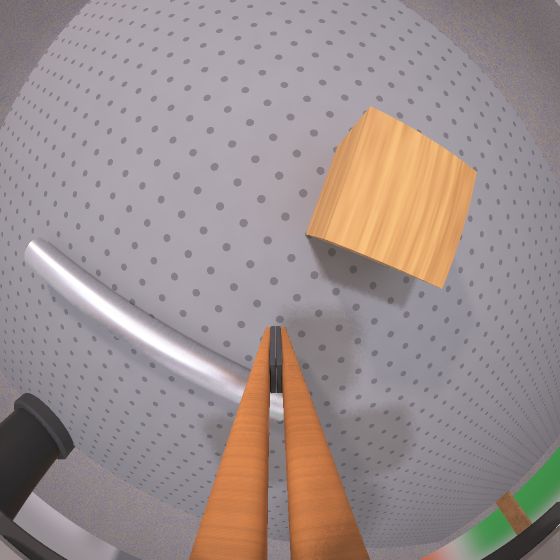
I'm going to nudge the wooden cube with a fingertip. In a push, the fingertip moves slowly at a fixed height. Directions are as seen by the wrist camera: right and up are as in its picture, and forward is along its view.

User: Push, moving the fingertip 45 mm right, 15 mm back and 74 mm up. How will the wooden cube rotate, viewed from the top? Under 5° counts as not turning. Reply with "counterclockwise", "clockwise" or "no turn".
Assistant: clockwise

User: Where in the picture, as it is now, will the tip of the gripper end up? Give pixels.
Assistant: (364, 196)

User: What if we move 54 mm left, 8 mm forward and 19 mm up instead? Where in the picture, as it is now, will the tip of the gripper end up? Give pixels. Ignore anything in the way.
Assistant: (185, 301)

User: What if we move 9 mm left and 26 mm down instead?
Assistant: (259, 381)

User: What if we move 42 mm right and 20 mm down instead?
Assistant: (349, 370)
